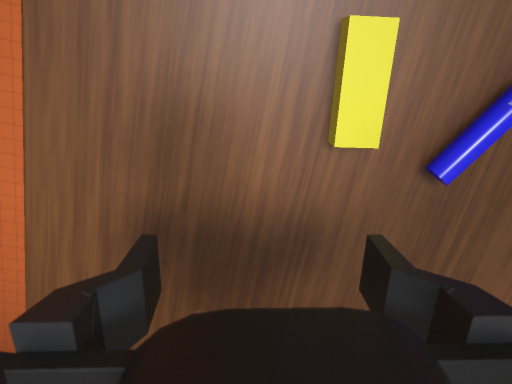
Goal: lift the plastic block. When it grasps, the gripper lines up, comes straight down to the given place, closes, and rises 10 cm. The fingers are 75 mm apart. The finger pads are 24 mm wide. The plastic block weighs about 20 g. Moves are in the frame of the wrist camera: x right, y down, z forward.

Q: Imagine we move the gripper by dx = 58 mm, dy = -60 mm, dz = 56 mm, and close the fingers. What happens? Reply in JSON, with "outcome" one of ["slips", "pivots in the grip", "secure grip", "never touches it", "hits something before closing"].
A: {"outcome": "never touches it"}

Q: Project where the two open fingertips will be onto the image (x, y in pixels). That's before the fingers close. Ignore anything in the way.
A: (301, 126) and (440, 128)

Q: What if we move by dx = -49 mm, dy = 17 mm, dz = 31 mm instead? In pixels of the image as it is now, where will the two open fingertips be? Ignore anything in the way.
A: (68, 288) and (236, 287)

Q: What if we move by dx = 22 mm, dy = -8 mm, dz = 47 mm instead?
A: (230, 227) and (378, 227)
